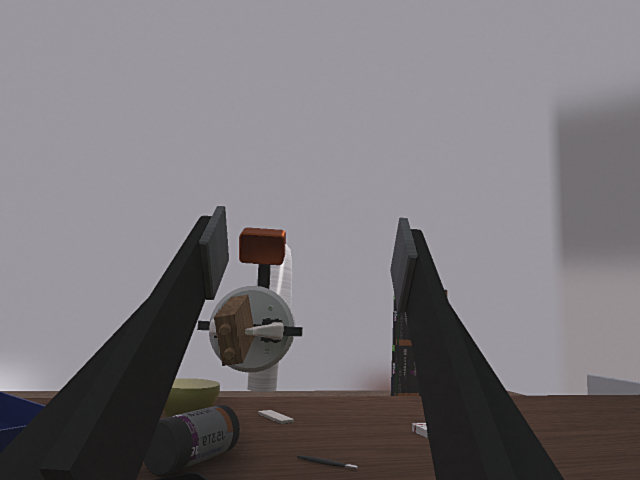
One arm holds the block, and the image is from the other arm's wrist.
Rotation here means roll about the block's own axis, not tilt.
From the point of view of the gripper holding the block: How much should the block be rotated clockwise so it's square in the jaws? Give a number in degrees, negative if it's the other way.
-12
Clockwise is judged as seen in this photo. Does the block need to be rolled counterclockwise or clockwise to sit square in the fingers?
Clockwise
